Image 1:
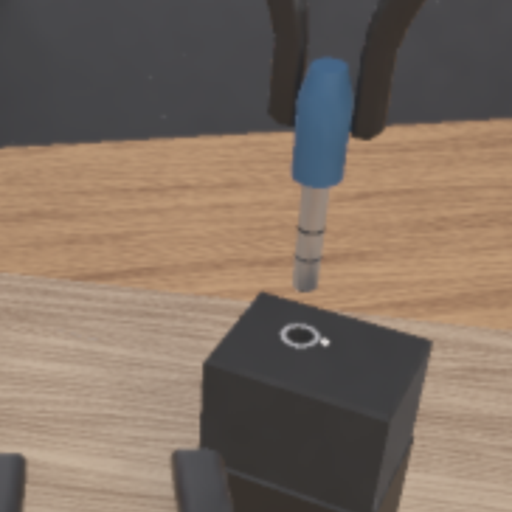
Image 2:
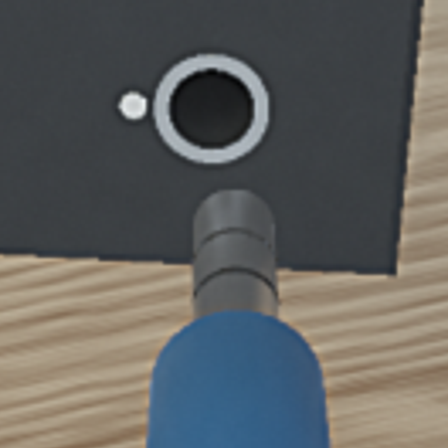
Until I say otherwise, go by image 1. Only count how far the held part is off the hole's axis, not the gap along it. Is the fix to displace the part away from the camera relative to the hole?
No
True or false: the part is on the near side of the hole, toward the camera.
False
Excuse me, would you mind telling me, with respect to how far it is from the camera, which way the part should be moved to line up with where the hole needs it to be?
Nearer the camera
